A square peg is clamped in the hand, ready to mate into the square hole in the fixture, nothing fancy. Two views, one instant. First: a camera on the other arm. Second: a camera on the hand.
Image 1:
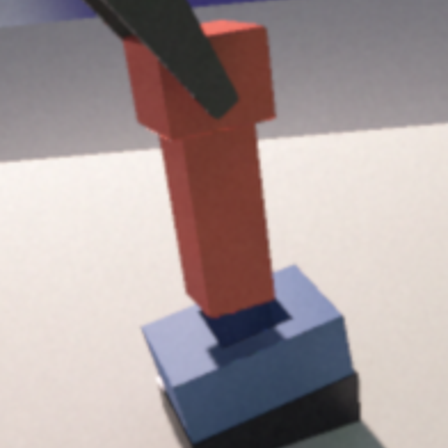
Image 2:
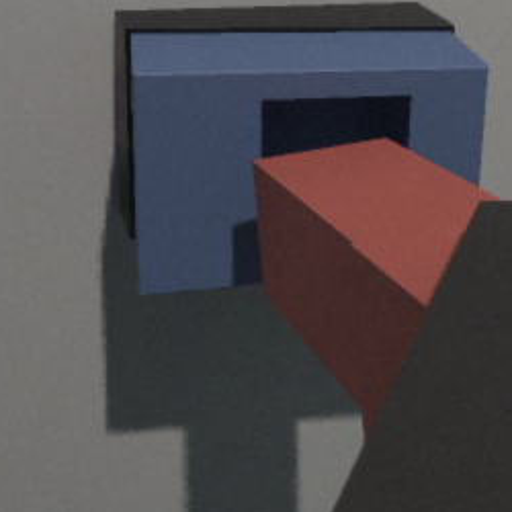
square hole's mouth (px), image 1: (244, 314)
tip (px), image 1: (230, 298)
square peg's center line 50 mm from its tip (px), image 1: (212, 176)
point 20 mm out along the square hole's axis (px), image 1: (233, 275)
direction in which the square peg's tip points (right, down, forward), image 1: [0.12, 0.87, 0.47]
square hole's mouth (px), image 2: (336, 167)
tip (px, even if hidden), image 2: (324, 213)
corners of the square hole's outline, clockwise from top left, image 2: (261, 99), (411, 95), (404, 228), (259, 240)
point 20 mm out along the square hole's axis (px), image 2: (354, 204)
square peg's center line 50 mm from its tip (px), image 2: (426, 295)
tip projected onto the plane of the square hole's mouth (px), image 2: (313, 188)
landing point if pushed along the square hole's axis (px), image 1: (237, 324)
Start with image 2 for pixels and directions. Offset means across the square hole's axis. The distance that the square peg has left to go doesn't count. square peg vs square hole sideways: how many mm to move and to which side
6.2 mm, right
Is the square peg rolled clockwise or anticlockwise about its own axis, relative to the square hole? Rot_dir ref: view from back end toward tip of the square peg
anticlockwise
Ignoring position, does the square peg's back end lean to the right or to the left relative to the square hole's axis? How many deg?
right, 11.3°
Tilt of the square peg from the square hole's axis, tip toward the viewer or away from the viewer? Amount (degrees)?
away, 3.4°
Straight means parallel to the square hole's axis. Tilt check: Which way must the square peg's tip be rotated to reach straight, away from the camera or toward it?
The tip must be rotated 3.4° toward the camera.
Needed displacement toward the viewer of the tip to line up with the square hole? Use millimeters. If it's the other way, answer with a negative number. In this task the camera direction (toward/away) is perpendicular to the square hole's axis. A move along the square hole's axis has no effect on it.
+2.3
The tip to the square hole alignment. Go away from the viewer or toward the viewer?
toward
